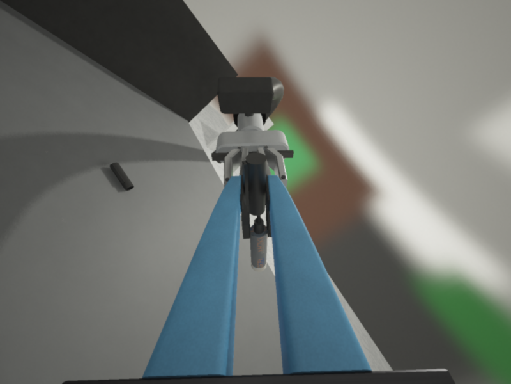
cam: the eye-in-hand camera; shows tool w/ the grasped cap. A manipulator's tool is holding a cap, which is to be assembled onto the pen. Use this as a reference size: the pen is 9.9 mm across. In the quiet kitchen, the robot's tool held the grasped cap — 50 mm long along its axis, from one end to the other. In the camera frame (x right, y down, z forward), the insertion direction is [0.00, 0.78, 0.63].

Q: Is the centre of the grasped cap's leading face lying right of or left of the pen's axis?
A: Left

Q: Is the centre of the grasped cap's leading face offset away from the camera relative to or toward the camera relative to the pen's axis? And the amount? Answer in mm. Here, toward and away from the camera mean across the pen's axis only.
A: 4.2 mm toward
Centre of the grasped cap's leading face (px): (256, 209)
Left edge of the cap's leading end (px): (247, 209)
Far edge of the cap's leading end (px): (256, 203)
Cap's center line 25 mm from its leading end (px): (256, 186)
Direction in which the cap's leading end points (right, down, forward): [0.00, 0.76, 0.65]
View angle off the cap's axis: 41.9°
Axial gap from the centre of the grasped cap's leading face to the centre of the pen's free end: 11.4 mm
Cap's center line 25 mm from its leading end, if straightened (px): (256, 186)
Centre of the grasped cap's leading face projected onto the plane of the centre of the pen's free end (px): (256, 218)
